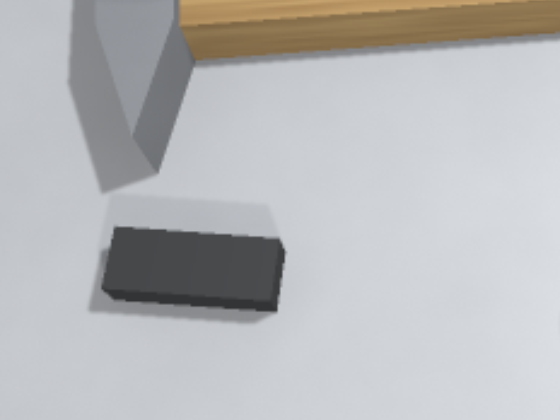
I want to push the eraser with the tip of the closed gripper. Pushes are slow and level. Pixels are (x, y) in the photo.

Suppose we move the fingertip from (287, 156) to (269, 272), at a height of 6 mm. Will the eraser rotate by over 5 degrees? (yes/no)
yes
